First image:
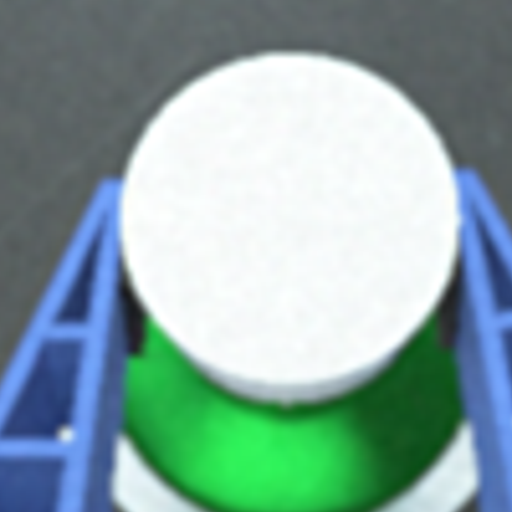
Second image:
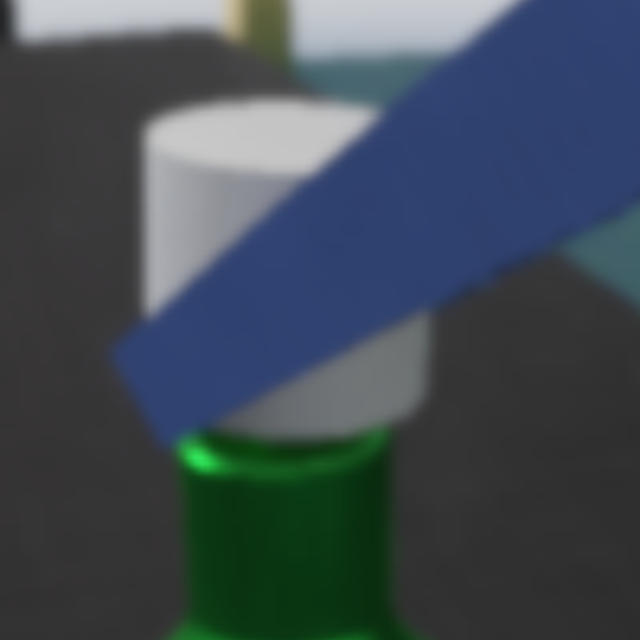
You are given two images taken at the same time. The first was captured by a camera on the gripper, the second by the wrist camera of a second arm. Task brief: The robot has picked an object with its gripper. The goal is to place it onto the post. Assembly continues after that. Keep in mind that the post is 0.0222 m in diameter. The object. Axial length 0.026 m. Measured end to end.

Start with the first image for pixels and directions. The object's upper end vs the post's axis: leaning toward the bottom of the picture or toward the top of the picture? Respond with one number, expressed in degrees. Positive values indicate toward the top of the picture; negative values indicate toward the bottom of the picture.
-4
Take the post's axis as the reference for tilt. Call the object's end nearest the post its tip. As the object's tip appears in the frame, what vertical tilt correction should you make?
Tip tilted down
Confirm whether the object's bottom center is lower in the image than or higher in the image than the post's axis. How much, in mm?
0 mm
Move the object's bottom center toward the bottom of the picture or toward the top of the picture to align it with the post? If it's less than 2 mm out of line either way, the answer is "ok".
ok
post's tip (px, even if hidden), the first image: (289, 274)
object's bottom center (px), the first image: (290, 265)
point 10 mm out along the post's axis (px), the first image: (288, 252)
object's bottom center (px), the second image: (286, 383)
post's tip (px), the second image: (285, 430)
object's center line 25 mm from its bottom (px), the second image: (293, 145)
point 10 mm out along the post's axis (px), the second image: (282, 338)
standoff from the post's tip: 5 mm
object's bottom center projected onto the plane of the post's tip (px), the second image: (287, 430)
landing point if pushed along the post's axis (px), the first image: (290, 276)
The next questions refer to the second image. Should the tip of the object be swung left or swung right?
It should be swung right.
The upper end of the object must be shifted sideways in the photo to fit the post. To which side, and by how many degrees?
Left, 3°
